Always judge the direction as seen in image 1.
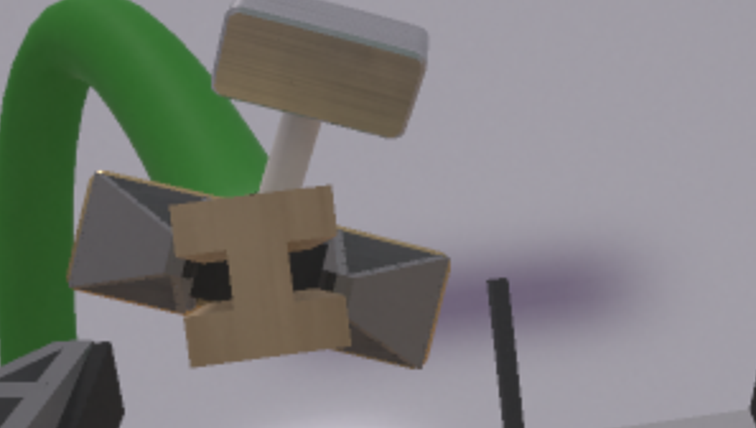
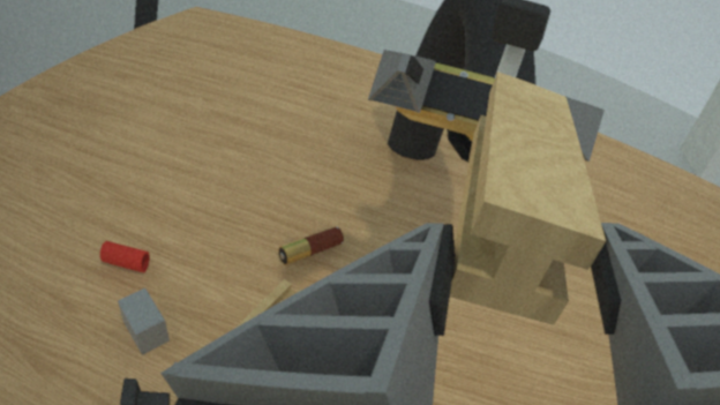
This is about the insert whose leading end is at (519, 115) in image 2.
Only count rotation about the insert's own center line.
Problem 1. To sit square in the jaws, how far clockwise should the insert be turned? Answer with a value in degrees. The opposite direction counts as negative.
+21
